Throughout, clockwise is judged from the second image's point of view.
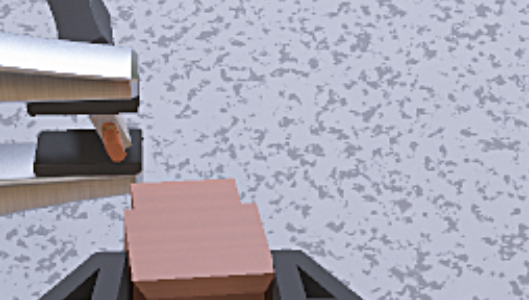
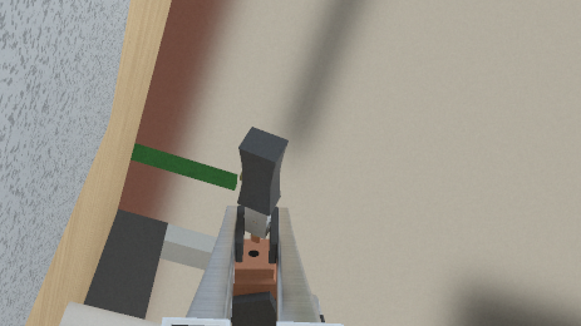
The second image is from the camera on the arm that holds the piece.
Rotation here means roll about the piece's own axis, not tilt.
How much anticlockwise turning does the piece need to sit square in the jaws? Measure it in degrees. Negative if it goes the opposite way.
+23
